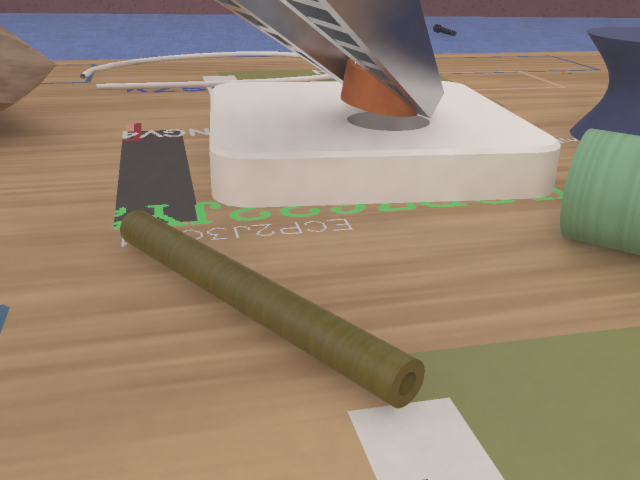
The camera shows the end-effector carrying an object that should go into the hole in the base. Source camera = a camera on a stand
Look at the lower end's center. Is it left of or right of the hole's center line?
left
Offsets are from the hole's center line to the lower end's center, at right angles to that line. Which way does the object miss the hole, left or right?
left
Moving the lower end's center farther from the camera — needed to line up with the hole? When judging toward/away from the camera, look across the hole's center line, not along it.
no
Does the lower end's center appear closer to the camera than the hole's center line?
no
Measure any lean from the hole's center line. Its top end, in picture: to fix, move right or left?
left
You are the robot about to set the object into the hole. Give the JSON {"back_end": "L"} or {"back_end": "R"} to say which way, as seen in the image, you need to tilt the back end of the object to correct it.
{"back_end": "L"}
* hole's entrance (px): [388, 120]
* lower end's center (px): [379, 104]
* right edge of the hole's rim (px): [429, 122]
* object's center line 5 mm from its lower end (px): [383, 87]
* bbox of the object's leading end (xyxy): [340, 92, 418, 117]
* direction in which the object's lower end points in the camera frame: [-0.17, 0.89, 0.42]
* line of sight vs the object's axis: 76.7 deg
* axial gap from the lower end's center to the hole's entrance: 4.2 mm
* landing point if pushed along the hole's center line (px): [378, 118]
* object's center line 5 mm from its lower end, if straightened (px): [380, 87]
